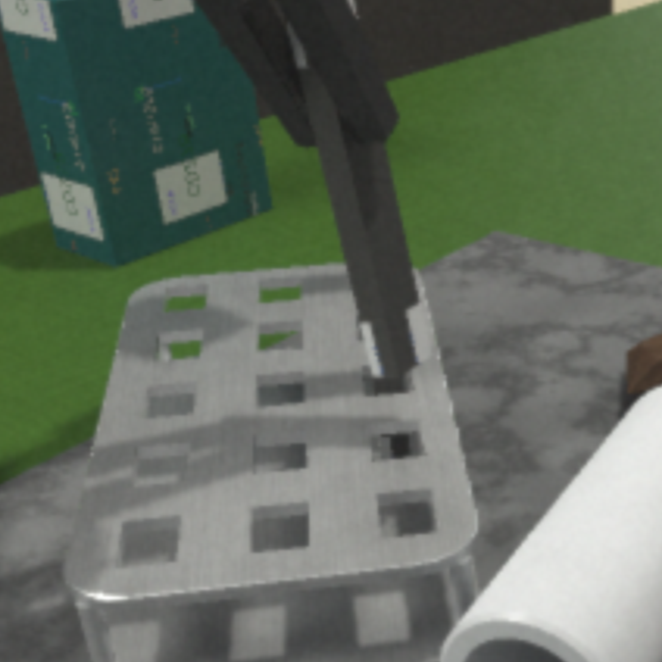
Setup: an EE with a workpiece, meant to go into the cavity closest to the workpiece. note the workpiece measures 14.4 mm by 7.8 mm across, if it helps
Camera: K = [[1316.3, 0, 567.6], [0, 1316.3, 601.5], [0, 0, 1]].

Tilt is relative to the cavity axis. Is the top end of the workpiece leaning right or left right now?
Left
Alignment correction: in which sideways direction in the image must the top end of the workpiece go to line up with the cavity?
Right
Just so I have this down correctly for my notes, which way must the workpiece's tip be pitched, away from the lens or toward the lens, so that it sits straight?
Away
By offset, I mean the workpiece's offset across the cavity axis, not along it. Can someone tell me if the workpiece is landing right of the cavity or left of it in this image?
It's landing right of it.
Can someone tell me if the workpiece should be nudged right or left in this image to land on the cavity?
It should be nudged left.
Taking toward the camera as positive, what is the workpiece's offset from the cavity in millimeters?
-5.3 mm
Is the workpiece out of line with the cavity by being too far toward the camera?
No
